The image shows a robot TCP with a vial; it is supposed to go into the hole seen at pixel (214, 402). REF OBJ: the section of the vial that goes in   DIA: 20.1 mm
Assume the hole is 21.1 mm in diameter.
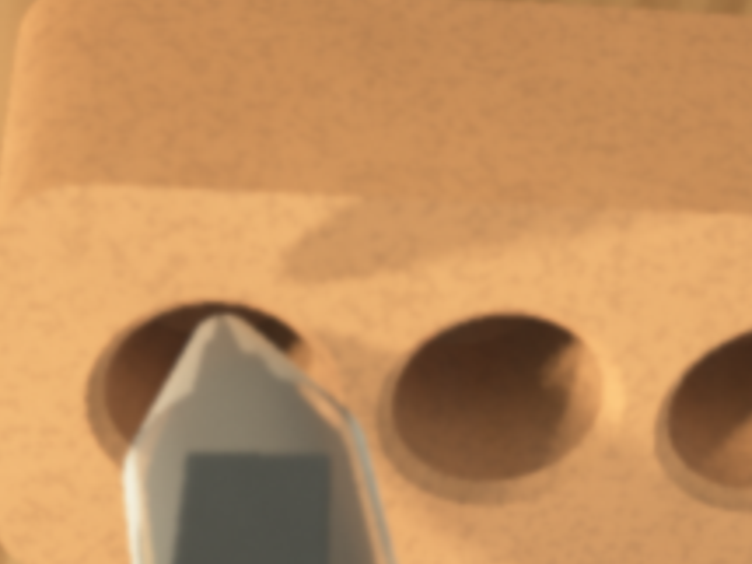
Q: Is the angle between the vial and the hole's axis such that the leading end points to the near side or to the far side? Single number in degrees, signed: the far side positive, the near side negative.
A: -1
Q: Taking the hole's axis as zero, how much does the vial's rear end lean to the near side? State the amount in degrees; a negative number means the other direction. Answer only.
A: -1
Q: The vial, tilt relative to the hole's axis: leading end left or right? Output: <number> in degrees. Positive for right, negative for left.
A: -5
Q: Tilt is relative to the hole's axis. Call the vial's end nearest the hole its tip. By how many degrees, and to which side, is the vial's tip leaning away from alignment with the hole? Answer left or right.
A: 5 degrees, left
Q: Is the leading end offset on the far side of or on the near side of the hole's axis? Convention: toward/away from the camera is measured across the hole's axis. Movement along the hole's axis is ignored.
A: Near side
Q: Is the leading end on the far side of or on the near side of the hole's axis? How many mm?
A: 12 mm to the near side
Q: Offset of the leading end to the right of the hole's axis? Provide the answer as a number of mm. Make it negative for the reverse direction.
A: 1
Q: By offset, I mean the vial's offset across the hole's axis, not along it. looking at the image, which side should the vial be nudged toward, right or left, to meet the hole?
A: left
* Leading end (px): (222, 338)
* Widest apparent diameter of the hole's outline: 221 px
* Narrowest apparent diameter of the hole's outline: 172 px
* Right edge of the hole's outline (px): (324, 397)
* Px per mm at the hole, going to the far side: 8.2
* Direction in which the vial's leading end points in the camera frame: [-0.17, -0.60, 0.78]
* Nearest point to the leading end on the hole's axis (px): (215, 438)
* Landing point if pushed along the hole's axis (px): (221, 303)
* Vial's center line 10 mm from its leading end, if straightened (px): (225, 408)
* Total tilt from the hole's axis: 5 degrees
